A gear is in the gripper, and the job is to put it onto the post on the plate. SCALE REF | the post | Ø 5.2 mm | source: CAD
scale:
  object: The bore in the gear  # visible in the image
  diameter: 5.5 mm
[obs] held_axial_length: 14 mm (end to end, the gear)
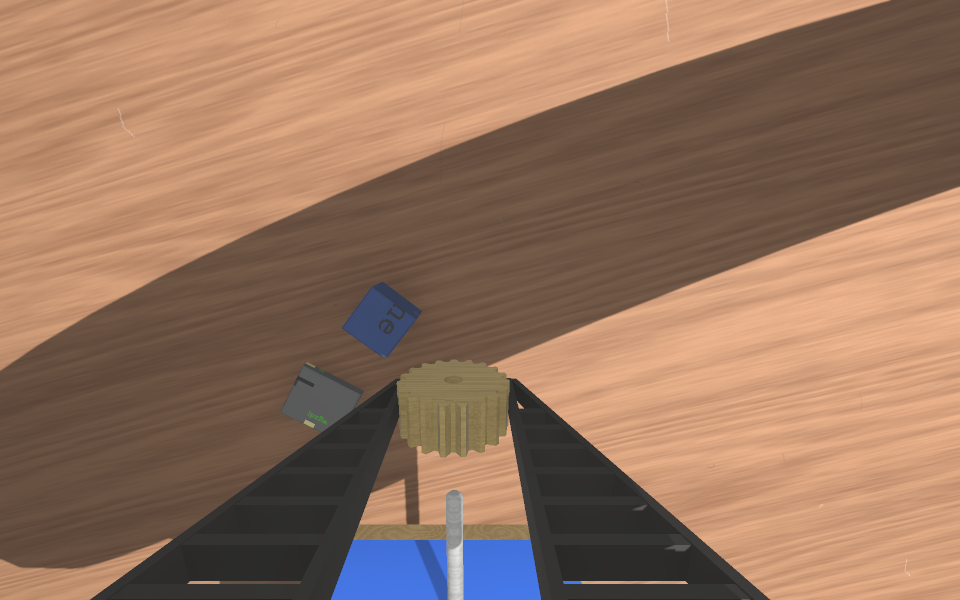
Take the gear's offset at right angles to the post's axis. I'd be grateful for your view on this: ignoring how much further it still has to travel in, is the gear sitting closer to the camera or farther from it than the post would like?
farther

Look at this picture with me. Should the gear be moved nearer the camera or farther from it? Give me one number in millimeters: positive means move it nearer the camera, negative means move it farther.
+1.6 mm

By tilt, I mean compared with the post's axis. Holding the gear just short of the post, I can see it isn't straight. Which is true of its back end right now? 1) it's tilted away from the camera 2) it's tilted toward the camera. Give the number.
2

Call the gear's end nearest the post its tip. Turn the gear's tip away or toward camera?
toward
